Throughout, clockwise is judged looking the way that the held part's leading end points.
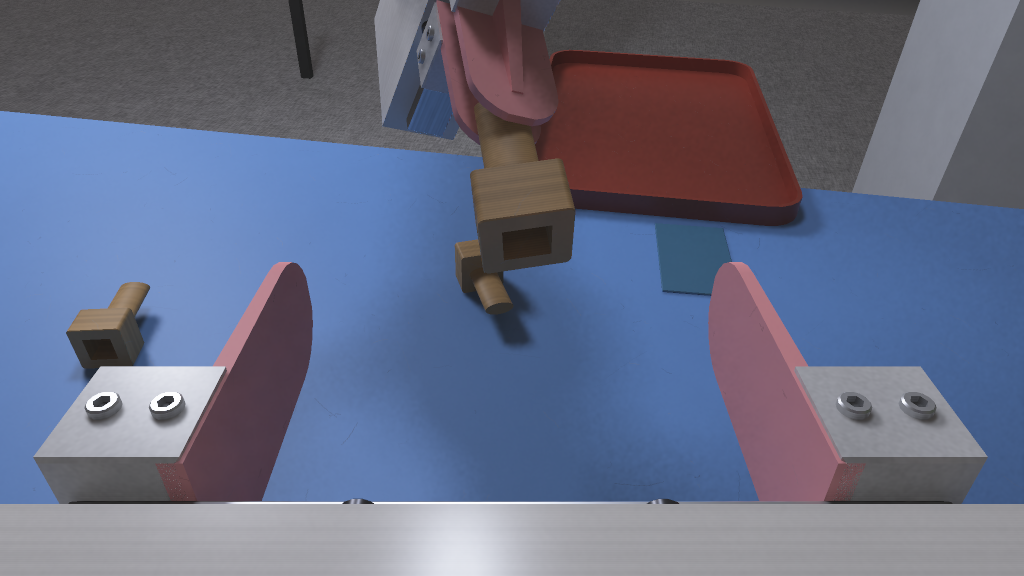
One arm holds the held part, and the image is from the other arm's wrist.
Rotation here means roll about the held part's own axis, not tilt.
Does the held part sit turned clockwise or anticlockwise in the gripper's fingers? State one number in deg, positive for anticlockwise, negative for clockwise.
-26
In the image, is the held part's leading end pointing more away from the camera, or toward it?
toward
